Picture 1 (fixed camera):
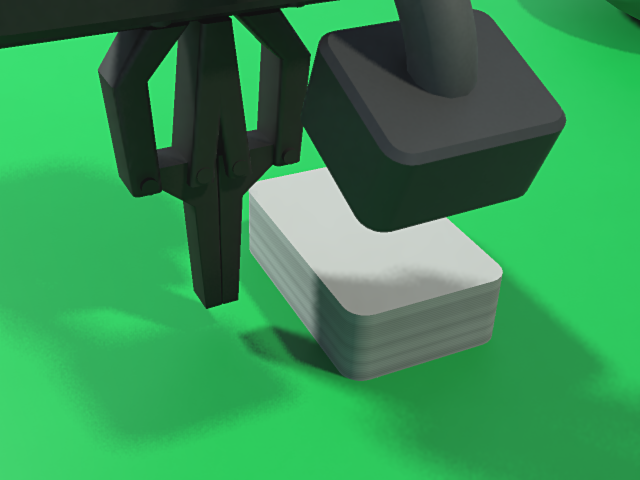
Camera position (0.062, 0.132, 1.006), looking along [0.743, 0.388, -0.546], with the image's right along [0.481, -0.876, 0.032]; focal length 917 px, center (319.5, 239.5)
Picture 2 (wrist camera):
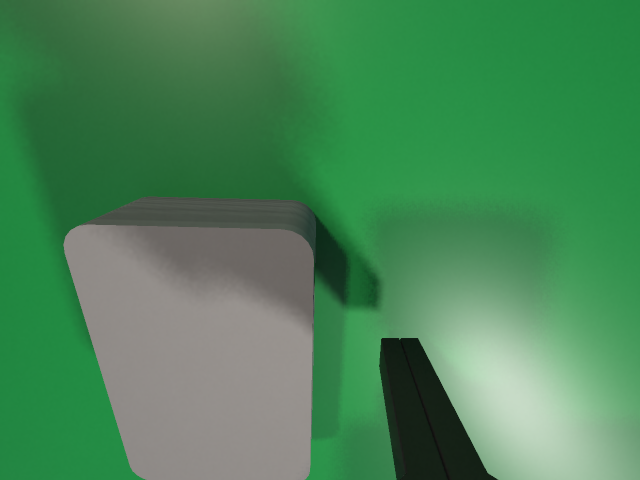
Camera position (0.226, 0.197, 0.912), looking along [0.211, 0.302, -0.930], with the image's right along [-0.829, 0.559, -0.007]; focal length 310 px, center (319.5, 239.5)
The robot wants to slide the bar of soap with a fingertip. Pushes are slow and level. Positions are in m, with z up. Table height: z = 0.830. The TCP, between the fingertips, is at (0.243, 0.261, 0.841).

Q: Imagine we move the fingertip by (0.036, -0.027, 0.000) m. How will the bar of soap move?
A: It slides along with almost no turn.

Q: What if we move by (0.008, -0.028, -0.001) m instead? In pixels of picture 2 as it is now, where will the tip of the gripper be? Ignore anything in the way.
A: (318, 294)

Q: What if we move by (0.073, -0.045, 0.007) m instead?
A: (82, 380)
